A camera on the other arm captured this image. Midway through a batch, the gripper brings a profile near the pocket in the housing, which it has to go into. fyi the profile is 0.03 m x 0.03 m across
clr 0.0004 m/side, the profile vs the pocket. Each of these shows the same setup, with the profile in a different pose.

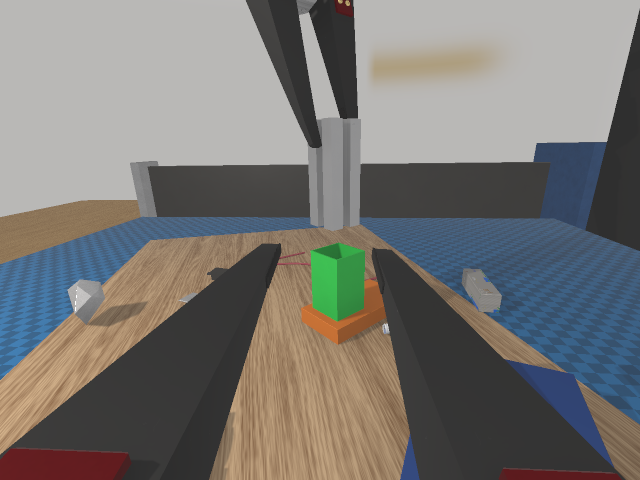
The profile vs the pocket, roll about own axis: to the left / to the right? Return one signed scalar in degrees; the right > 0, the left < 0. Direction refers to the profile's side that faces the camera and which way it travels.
-2
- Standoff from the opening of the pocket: 0.0213 m

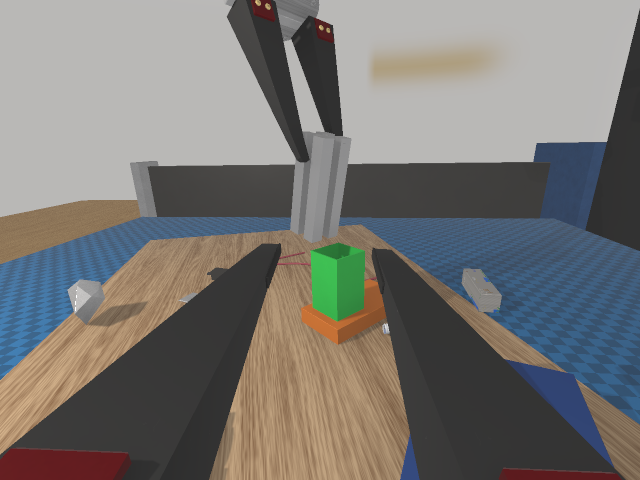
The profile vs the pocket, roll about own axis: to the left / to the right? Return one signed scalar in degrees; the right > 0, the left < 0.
2
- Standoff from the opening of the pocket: 0.0118 m

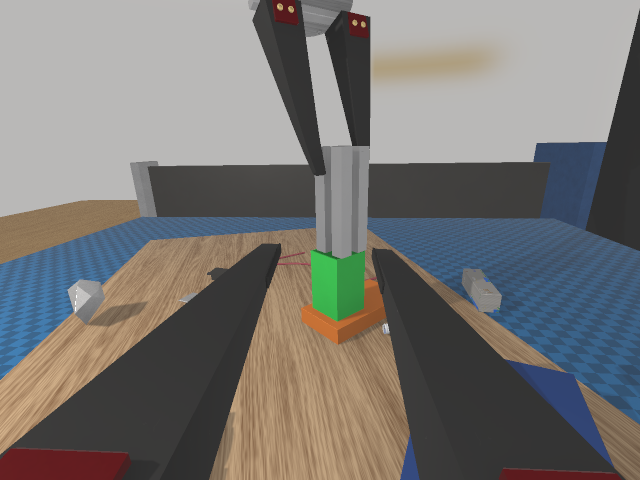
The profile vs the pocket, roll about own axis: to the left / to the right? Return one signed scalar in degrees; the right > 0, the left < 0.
1
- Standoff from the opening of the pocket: 0.0015 m

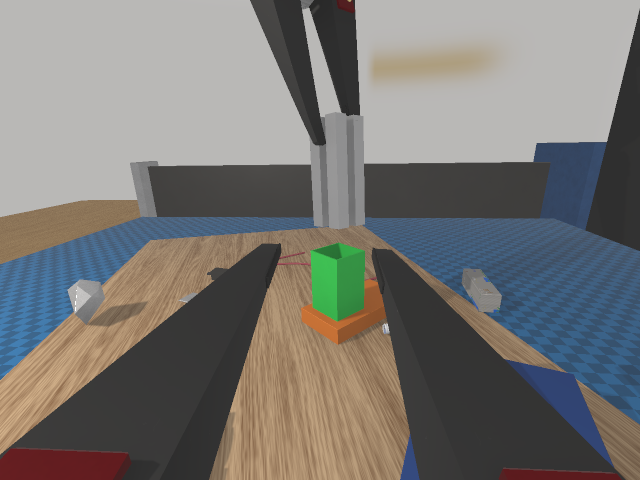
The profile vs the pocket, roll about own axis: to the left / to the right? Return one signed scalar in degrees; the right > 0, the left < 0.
1
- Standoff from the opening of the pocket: 0.0231 m

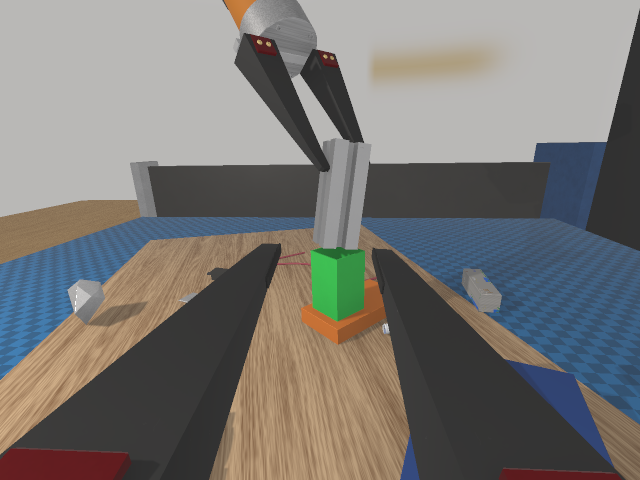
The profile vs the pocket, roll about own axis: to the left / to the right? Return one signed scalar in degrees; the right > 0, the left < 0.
-23
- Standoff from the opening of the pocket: 0.0052 m

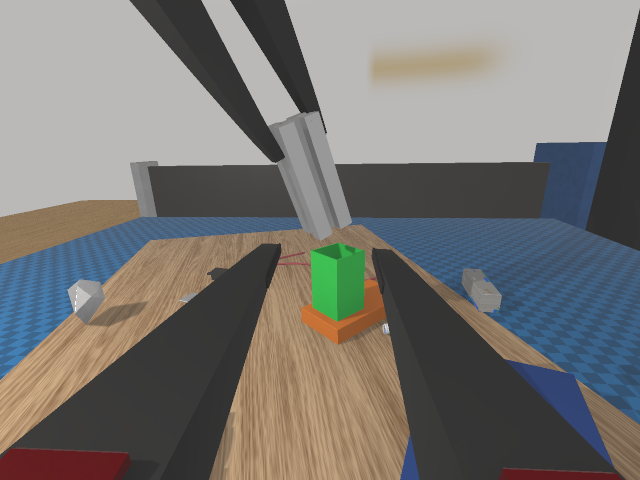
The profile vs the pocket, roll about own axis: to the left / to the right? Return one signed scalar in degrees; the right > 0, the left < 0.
-12
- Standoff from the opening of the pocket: 0.0244 m

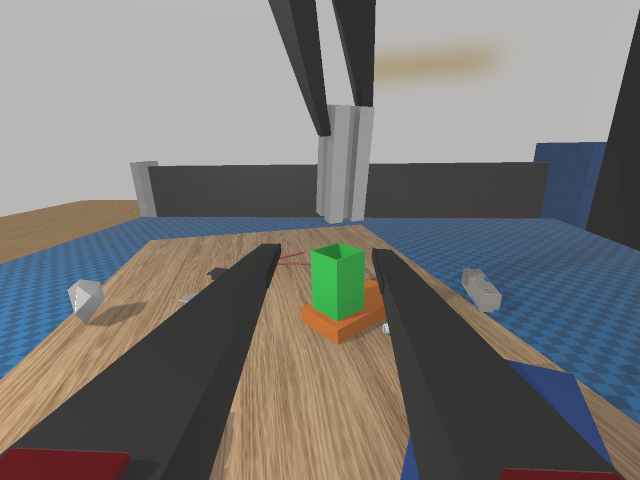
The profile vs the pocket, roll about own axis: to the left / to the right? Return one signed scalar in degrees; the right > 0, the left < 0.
-19
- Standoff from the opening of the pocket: 0.0302 m

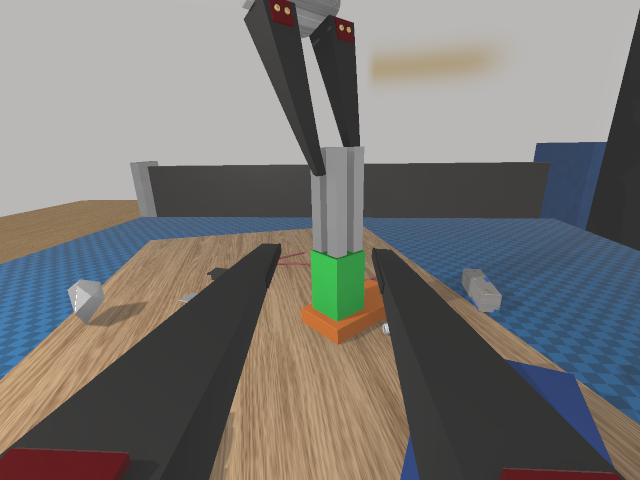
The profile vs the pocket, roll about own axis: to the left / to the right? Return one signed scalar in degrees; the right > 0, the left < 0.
0
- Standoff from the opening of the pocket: 0.0009 m
